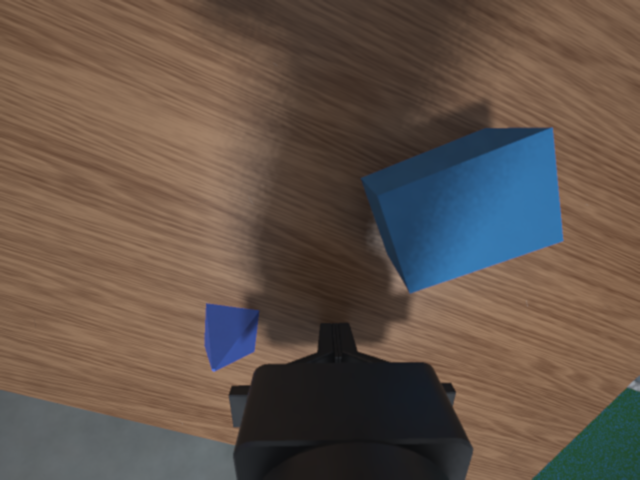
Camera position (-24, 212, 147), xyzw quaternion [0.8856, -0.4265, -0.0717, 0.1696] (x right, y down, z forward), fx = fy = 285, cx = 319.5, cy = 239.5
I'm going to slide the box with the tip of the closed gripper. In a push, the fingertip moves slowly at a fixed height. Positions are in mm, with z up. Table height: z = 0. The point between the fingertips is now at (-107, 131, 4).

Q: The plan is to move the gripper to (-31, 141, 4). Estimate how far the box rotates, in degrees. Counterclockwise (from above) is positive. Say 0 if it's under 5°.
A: 0

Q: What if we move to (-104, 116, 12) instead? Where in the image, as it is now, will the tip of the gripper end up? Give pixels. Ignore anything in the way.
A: (357, 350)

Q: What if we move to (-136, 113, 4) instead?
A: (326, 373)
